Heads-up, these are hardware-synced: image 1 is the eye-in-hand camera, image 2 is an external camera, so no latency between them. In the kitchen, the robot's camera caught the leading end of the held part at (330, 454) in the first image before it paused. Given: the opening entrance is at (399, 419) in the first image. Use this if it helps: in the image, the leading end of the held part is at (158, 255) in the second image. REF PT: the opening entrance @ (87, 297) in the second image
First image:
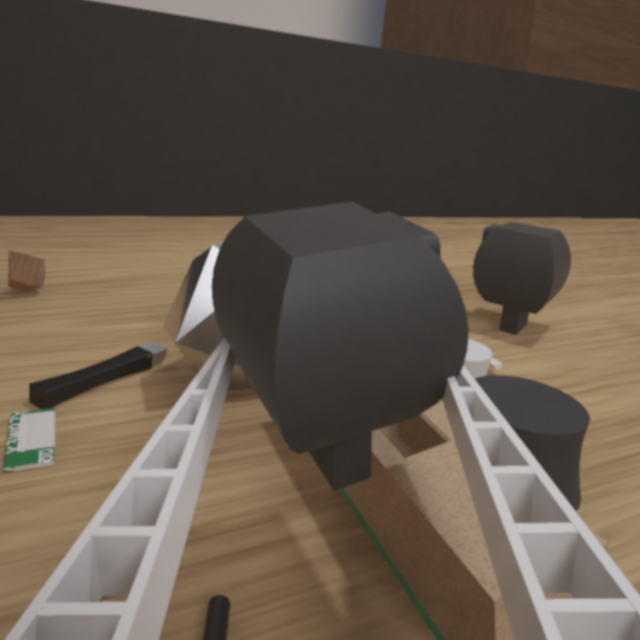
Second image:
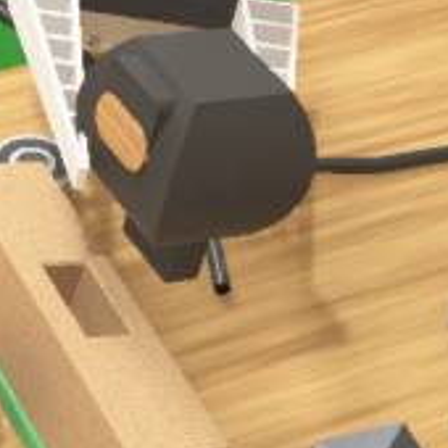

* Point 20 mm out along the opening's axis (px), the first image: (395, 367)
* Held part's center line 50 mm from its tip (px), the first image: (328, 302)
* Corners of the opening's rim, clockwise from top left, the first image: (356, 402), (395, 390), (448, 439), (404, 456)
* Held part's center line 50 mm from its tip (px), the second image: (196, 126)
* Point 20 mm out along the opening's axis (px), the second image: (105, 249)
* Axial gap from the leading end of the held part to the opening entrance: 5.5 mm
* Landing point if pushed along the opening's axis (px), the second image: (153, 268)
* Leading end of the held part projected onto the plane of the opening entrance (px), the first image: (331, 469)

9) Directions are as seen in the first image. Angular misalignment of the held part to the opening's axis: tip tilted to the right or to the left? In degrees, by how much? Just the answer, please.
Left, 4 degrees

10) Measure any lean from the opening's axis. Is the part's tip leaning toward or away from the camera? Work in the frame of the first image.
It's leaning away from the camera.

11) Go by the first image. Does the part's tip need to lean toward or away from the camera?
It needs to lean toward the camera.

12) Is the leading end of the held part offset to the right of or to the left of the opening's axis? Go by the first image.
Left

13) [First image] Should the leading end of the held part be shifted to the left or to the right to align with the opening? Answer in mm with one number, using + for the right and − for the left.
23.1

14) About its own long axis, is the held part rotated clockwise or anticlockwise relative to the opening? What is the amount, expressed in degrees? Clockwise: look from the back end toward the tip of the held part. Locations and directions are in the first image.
Anticlockwise, 2 degrees

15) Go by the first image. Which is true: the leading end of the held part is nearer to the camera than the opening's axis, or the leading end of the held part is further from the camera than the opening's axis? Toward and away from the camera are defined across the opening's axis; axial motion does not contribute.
Nearer

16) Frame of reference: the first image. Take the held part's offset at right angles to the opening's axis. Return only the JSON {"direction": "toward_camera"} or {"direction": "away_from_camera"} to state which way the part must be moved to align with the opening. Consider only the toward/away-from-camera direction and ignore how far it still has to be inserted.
{"direction": "away_from_camera"}

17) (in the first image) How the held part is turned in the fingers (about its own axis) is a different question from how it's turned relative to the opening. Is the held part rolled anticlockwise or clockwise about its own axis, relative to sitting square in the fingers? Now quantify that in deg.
Anticlockwise, 25 degrees

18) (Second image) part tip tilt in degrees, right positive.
5

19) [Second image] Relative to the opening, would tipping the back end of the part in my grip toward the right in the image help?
Yes
